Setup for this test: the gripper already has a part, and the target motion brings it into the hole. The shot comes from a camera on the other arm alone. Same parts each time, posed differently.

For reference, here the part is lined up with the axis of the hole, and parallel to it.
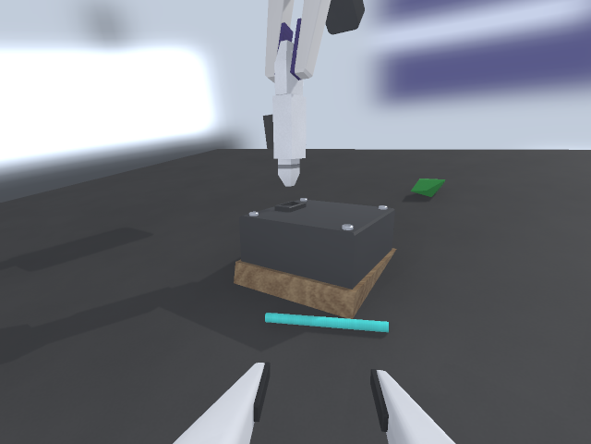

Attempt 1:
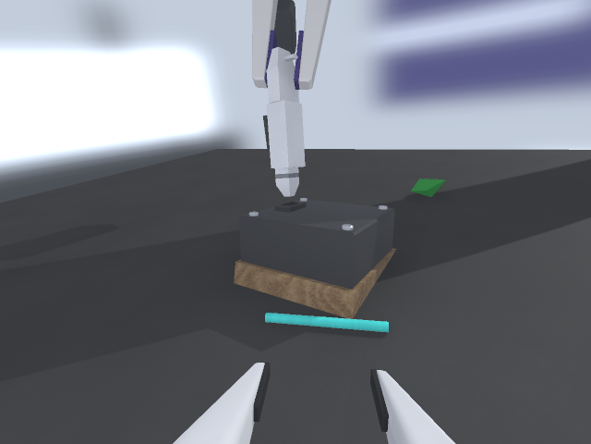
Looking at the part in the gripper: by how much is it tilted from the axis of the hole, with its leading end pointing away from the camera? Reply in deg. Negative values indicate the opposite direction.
-4
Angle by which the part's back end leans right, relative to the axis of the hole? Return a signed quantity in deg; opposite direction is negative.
-3
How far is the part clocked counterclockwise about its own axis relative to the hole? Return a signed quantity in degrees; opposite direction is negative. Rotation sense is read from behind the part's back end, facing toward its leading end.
-4
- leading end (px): (290,196)
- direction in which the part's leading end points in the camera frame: [0.06, 0.98, 0.17]
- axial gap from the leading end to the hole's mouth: 6.1 mm

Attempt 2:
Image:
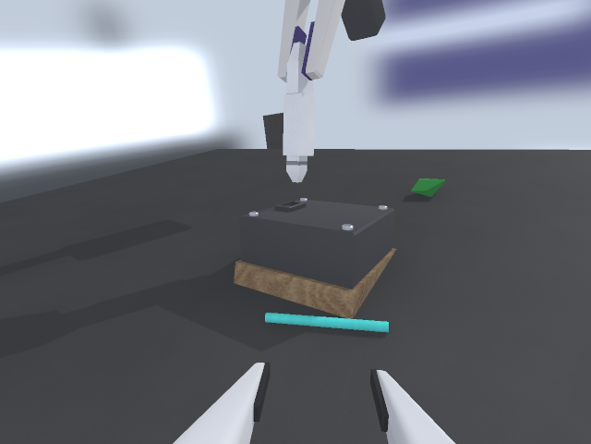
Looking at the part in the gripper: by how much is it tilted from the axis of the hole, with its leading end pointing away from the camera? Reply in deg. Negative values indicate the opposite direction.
-1
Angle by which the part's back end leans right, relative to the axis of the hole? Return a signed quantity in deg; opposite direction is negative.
2
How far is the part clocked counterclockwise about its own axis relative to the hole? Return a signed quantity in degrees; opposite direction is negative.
-1
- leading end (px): (297,182)
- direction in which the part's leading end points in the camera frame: [-0.03, 0.98, 0.22]
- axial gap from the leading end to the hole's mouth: 11.8 mm

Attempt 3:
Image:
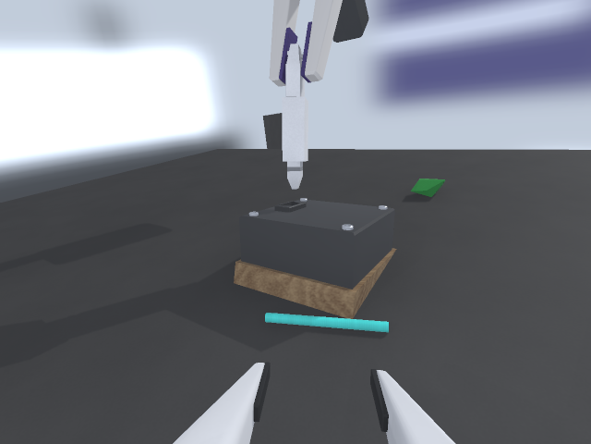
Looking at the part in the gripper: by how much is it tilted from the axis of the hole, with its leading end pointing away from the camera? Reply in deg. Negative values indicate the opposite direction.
-2
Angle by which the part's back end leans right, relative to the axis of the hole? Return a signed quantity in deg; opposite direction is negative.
1
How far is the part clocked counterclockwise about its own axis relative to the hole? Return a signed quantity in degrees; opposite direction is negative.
22
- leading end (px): (295,188)
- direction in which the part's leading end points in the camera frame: [0.00, 0.98, 0.21]
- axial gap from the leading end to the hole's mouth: 9.0 mm

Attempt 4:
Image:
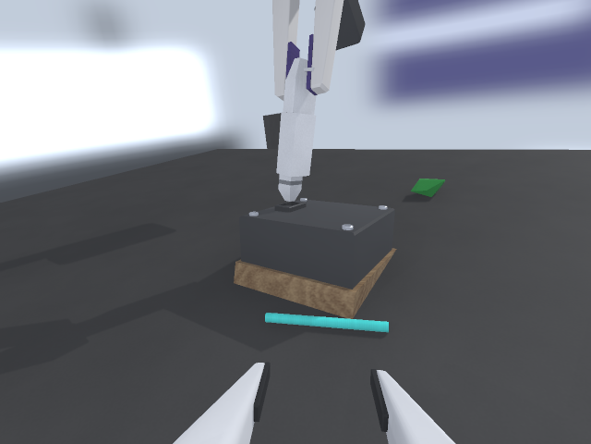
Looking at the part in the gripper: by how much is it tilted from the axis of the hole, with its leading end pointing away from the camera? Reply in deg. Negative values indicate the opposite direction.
4
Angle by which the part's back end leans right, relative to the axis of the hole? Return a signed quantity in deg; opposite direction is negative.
6
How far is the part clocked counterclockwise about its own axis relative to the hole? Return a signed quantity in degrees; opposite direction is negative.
-14
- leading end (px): (290,200)
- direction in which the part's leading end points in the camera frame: [-0.10, 0.95, 0.31]
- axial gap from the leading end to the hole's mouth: 1.9 mm

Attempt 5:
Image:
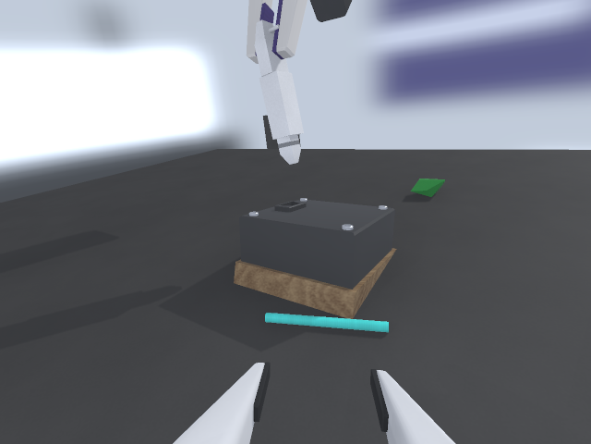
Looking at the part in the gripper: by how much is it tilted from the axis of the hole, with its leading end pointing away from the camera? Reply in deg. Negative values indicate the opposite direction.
-1
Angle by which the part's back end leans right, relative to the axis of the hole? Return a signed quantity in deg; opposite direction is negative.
-12
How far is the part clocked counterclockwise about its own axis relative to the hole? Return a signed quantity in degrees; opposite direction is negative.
0
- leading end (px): (294,163)
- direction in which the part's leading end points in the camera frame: [0.21, 0.95, 0.22]
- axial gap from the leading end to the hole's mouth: 22.7 mm
